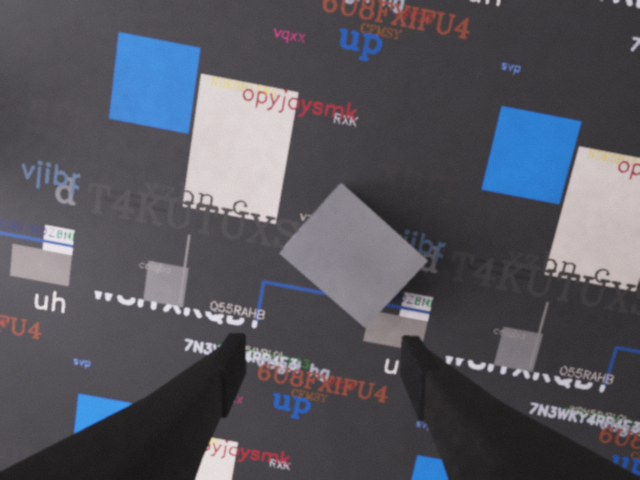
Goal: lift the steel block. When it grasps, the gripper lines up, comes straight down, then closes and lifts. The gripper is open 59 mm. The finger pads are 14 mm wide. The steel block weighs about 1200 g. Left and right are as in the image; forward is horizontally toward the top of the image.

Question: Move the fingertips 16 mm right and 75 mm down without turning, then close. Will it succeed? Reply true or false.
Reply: false

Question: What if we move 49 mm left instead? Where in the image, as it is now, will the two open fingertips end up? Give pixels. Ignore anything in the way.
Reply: (118, 353) and (271, 355)

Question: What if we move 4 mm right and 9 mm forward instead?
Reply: (254, 330) and (410, 332)
